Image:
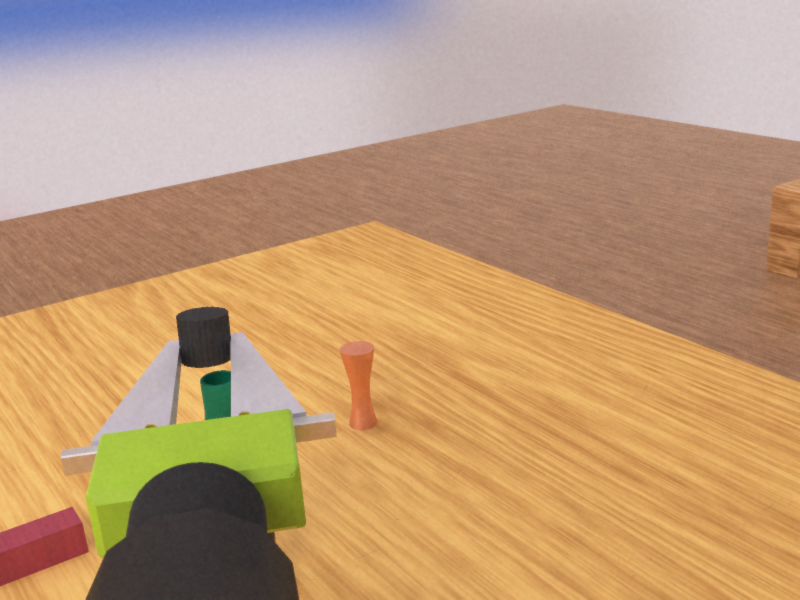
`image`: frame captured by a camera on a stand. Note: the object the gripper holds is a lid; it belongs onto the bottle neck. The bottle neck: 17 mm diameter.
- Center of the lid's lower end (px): [207, 359]
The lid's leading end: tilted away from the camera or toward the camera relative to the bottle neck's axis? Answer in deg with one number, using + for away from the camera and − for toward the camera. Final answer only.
-6
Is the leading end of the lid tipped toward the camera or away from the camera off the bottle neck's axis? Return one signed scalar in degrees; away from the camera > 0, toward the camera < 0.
-6
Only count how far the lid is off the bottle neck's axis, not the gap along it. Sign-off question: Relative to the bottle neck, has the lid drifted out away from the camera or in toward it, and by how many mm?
Out away from the camera, 1.6 mm
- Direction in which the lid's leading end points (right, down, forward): [0.05, 0.96, 0.27]
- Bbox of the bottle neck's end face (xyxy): [199, 369, 236, 386]
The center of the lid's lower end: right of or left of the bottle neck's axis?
Left
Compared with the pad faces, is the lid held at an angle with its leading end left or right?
Left
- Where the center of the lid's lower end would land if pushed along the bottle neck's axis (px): [210, 377]
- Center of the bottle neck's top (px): [218, 377]
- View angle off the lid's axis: 72°
